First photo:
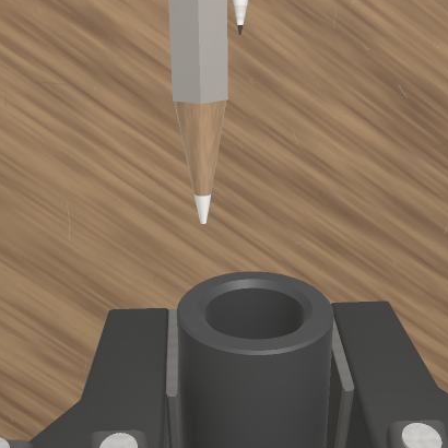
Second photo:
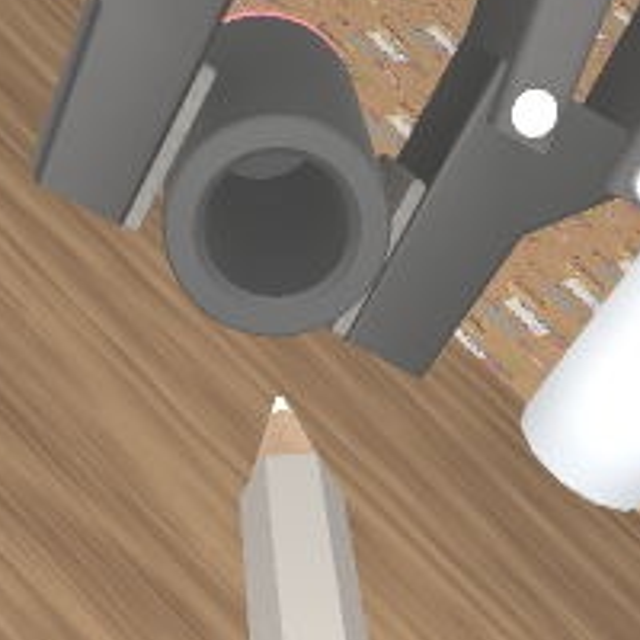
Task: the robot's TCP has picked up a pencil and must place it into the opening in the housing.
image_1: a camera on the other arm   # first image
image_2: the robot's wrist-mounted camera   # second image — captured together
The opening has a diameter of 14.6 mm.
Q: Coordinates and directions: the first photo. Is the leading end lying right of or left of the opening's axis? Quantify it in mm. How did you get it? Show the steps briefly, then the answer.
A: Leading end at (203, 222), opening at (254, 306)
Gap along the axis ≈ 7.9 mm
Pushed straight in, it lands at (204, 267)
Its miss has a component of 49.6 px left
Scale that way ≈ 6.51 px/mm
Offset = 49.6 / 6.51 = 7.6 mm
=> 7.6 mm left

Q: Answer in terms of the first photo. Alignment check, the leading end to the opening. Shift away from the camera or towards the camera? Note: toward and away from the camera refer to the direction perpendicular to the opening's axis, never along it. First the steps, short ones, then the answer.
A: The first photo: leading end at (203, 222), opening at (254, 306)
The second photo: leading end at (279, 401), opening at (277, 230)
Let g be the gap along the axis, d the offset away from the first photo's camera, and s the offset to the right in the first photo
s ≈ -7.6 mm
In the first photo it looks 13.0 mm out along the axis: 0.86 g + 0.51 d + 0.02 s = 13.0
In the second photo it looks -2.2 mm across the axis (right is positive): -0.64 d - 0.76 s = -2.2
Solving: g = 7.9 mm, d = 12.5 mm
=> towards
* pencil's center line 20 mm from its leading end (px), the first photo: (200, 98)
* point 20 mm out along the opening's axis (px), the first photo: (255, 175)
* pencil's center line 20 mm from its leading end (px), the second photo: (291, 494)
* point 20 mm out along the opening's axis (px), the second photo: (288, 306)
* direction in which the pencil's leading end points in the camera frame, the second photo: [-0.04, -0.53, 0.85]
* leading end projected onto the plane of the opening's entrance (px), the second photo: (275, 368)
